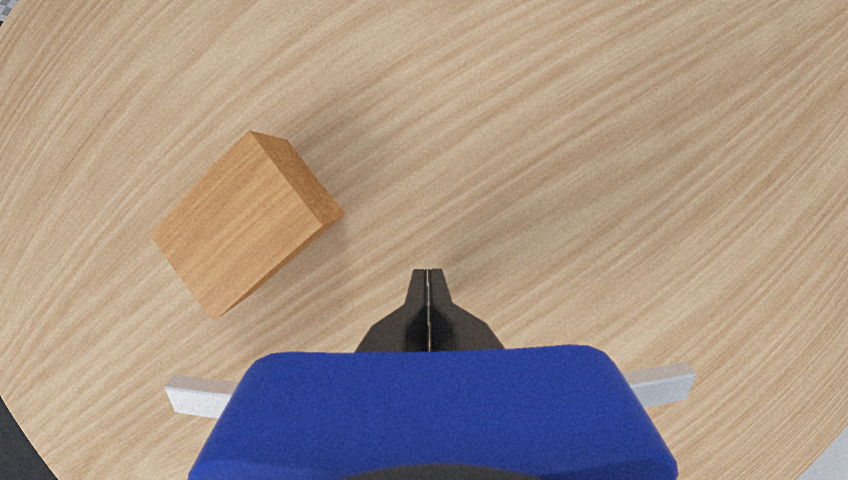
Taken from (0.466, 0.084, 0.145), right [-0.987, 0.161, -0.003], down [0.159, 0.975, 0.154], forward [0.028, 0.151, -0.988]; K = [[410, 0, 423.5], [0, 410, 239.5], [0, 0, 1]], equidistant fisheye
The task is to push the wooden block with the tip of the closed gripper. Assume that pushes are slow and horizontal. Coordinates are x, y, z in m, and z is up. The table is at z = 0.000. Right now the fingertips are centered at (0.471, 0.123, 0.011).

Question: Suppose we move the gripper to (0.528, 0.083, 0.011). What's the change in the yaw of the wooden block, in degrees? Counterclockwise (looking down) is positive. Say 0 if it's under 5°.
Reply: 43
